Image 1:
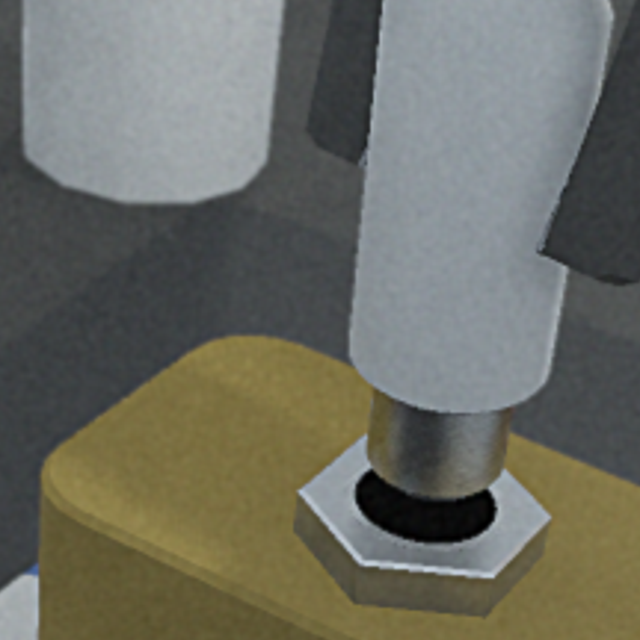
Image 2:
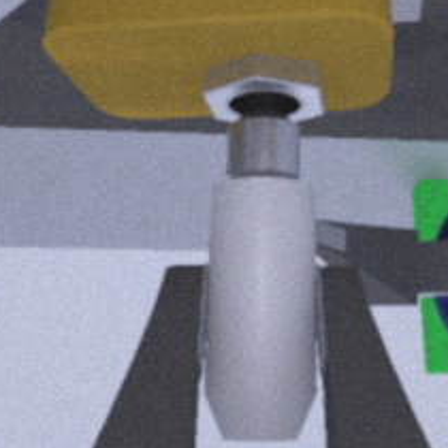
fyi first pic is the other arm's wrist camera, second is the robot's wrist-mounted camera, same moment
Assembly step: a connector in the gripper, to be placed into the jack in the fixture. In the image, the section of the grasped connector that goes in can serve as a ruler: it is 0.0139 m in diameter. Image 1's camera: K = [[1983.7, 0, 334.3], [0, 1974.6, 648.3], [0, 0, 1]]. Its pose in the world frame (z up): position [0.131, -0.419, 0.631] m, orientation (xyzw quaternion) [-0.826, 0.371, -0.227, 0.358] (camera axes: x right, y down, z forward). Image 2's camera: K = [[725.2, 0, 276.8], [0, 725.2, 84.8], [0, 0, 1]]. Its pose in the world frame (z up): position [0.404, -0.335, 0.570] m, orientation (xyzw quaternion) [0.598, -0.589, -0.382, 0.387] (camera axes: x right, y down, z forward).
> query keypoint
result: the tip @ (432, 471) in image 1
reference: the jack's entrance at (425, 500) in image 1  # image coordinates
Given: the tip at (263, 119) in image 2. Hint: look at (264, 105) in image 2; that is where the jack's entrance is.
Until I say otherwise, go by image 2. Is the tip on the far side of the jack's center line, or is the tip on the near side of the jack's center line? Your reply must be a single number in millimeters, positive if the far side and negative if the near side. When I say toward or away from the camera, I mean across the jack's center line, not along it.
-1
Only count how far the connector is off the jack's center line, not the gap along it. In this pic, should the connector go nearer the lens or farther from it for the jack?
Farther
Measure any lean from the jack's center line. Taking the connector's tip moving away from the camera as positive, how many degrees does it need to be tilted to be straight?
3°
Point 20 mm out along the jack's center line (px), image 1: (455, 330)
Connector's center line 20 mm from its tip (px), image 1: (456, 300)
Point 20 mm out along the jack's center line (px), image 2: (264, 204)
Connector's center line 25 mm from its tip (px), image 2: (262, 249)
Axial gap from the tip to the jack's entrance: 3 mm
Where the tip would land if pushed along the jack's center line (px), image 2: (263, 103)
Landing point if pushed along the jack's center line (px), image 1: (428, 497)
